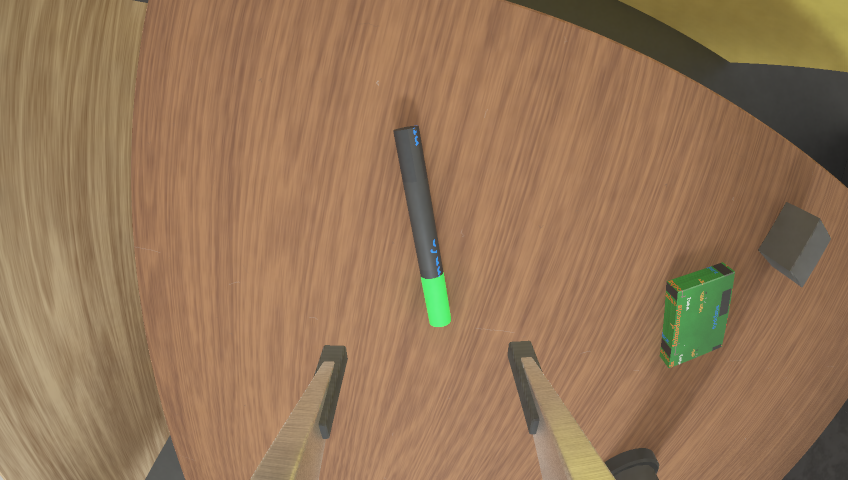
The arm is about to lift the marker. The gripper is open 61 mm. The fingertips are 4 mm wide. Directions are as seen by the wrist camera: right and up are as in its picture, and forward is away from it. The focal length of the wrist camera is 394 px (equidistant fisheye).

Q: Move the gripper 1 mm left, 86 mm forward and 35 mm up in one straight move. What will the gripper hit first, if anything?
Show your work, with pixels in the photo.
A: Path of the gripper's tip: [427, 352] to [425, 251]
Height above the table: 134 mm to 40 mm
Nothing is in the way.
Answer: Nothing
